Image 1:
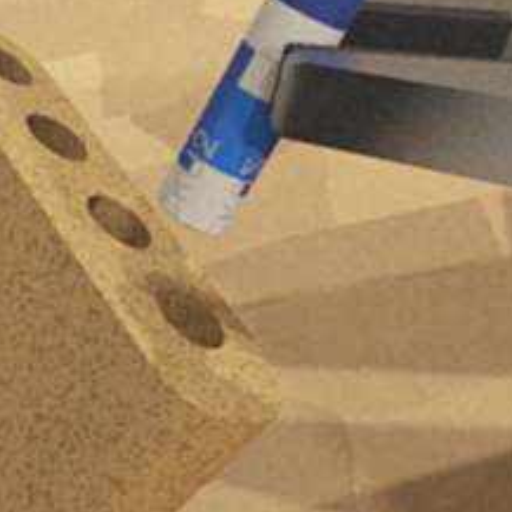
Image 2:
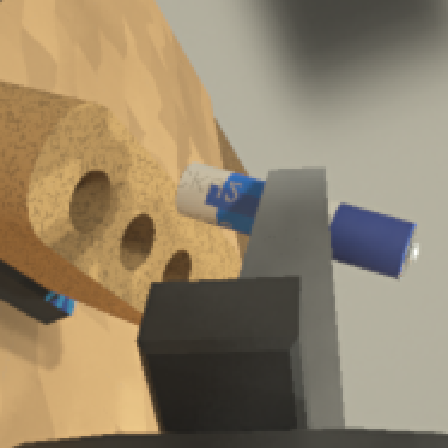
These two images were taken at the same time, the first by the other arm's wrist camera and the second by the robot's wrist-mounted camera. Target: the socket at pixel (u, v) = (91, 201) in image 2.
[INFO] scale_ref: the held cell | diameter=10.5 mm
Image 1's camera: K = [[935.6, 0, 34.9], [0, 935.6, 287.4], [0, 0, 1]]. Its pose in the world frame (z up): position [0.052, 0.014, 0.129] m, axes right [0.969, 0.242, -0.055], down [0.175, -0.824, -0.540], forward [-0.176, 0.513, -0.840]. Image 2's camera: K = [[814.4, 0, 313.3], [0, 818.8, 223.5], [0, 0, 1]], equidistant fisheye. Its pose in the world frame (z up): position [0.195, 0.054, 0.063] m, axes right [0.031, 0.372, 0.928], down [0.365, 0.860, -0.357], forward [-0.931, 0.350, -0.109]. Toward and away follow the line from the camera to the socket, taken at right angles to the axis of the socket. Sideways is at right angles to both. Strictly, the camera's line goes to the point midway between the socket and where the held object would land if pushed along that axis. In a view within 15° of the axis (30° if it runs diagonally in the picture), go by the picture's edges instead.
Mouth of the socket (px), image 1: [190, 317]
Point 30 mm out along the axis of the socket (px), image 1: [327, 165]
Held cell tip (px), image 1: [190, 213]
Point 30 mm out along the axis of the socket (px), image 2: [222, 243]

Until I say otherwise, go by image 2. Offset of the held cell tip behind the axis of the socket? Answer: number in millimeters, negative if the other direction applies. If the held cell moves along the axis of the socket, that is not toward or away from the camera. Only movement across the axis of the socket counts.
8.2

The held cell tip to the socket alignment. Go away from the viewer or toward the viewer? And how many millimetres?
8.2 mm toward
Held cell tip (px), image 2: [186, 188]
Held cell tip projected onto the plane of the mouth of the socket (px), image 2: [125, 170]
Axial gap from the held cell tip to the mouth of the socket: 14.9 mm

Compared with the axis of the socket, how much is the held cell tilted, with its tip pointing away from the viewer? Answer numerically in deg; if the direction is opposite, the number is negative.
-9

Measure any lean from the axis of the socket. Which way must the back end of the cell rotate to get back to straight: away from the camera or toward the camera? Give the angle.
Toward the camera, 9°
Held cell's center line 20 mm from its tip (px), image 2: [284, 216]
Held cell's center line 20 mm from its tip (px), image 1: [265, 82]
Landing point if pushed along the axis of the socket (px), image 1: [128, 288]
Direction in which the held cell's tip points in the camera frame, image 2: [-0.94, -0.27, 0.22]

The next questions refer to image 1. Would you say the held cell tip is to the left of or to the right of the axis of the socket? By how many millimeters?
9.6 mm left

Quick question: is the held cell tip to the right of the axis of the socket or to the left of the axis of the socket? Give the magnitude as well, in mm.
9.6 mm left
